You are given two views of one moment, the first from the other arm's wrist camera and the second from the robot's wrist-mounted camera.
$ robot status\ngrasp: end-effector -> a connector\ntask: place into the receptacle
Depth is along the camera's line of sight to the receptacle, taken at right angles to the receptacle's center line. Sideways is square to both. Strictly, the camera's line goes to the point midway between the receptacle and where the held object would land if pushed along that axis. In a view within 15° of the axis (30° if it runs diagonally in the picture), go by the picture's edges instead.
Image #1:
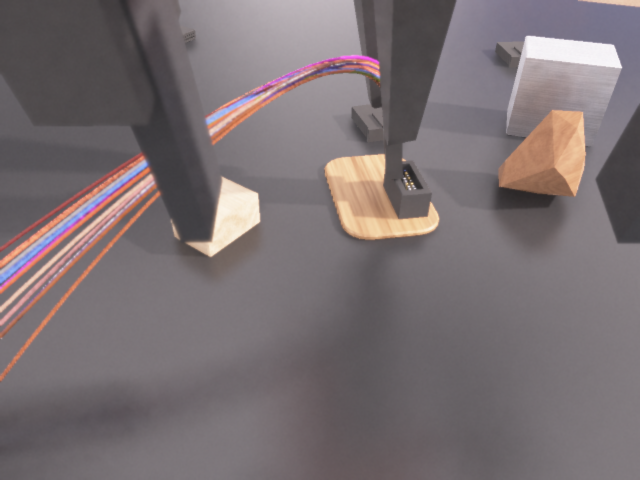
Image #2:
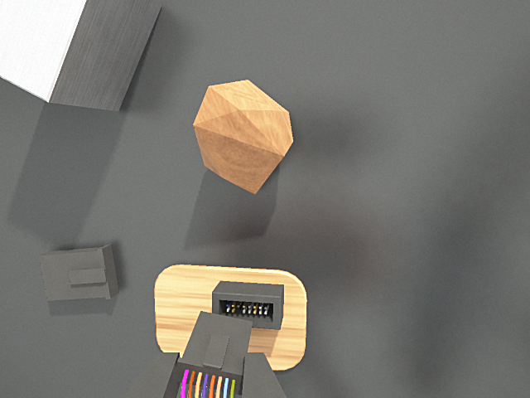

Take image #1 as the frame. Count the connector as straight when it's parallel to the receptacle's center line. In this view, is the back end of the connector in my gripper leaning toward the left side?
Yes

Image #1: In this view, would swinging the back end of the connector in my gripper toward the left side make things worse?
Yes

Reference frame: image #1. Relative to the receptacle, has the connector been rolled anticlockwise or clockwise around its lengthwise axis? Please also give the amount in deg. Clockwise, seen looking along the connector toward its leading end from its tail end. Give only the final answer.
clockwise, 11°

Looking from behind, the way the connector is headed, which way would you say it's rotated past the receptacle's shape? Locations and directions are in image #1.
Clockwise.

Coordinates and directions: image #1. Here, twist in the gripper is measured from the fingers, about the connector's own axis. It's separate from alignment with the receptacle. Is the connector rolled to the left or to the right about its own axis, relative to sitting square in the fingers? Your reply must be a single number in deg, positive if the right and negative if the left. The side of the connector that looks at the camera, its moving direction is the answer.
-11

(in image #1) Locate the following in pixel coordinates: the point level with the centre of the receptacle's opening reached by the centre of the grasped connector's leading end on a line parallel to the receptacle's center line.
(392, 168)

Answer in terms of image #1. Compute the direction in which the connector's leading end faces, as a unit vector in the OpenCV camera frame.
[0.11, 0.70, 0.70]

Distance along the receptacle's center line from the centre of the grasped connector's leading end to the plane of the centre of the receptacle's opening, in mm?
1.4 mm

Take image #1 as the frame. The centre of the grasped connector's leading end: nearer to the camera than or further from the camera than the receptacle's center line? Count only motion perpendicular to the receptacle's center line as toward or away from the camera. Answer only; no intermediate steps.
further

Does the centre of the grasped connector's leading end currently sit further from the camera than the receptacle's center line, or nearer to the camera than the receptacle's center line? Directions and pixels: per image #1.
further

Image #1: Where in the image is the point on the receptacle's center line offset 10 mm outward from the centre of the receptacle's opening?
(410, 155)

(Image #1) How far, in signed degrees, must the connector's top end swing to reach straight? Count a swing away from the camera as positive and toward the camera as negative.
+7°

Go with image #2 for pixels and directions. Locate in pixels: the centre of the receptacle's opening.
(245, 311)

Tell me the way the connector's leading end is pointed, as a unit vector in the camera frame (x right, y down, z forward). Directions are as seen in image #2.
[0.07, -0.28, 0.96]

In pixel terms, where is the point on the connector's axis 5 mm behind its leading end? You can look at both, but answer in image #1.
(392, 155)

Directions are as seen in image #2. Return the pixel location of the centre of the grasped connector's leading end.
(225, 323)

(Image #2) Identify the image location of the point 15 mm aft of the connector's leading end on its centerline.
(217, 349)

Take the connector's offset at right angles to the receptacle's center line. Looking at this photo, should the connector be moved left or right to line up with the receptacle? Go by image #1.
It should be moved right.

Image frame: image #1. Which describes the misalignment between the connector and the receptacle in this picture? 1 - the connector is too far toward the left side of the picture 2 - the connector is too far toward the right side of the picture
1

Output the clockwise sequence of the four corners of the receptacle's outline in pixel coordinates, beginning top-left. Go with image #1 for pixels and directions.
(393, 164), (409, 163), (423, 189), (406, 190)

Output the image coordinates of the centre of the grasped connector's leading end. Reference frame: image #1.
(393, 165)

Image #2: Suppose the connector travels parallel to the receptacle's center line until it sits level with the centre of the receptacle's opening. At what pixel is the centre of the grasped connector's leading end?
(226, 321)

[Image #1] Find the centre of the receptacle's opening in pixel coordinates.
(407, 176)

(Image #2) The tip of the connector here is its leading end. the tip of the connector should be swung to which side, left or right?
right

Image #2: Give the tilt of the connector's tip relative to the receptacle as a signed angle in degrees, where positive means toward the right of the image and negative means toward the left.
-7°

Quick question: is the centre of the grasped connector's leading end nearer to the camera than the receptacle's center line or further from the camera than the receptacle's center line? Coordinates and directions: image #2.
further

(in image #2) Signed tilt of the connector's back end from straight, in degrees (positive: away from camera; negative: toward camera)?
+5°
